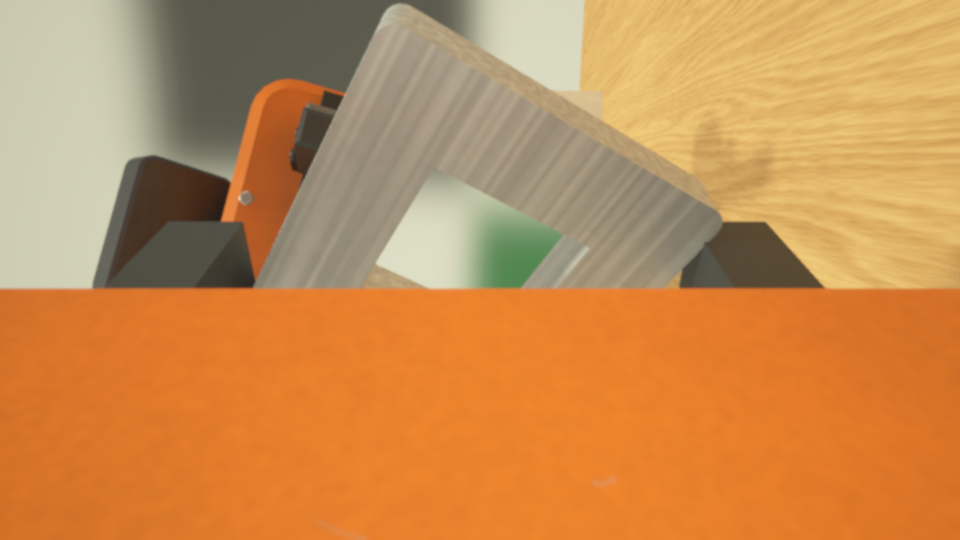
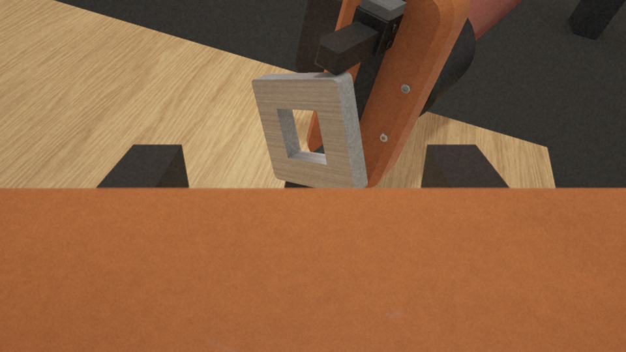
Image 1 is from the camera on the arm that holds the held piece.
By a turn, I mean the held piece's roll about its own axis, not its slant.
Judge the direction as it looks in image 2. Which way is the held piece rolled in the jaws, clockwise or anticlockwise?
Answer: anticlockwise
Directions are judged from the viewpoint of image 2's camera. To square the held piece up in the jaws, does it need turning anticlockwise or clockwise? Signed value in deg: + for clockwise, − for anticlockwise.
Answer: 31
